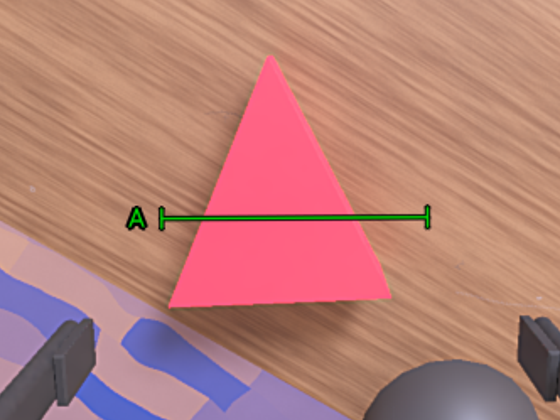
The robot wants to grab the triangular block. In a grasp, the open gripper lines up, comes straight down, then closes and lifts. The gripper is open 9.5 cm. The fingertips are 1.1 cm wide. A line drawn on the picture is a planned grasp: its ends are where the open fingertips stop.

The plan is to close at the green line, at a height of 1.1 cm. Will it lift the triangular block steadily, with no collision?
Yes
